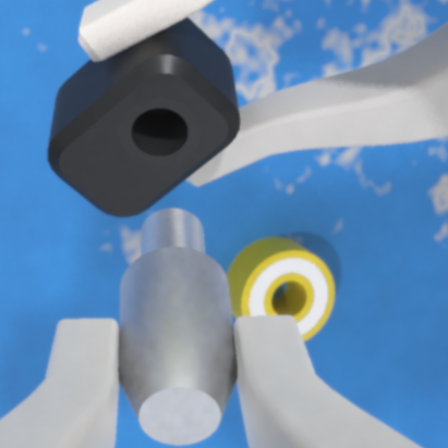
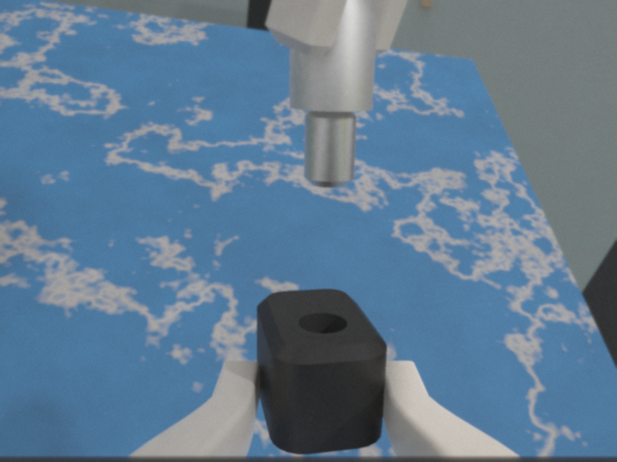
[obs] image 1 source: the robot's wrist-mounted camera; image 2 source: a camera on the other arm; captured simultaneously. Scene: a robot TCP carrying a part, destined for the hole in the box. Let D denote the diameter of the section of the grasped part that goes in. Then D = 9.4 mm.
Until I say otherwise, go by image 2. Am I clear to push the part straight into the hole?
No. Move the part 2 mm away from the camera. Then slide it straight in.
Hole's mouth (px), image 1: [159, 132]
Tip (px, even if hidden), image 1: [171, 228]
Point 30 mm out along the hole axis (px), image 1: [161, 237]
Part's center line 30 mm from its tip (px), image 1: [177, 374]
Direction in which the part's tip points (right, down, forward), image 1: [0.00, -0.50, 0.86]
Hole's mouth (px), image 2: [322, 323]
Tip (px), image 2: [328, 184]
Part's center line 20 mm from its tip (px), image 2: [331, 73]
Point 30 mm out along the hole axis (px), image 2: [327, 177]
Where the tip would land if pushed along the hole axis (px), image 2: [324, 327]
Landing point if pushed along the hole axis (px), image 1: [168, 126]

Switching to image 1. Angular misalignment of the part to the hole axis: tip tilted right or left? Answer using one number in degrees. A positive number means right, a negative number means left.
0
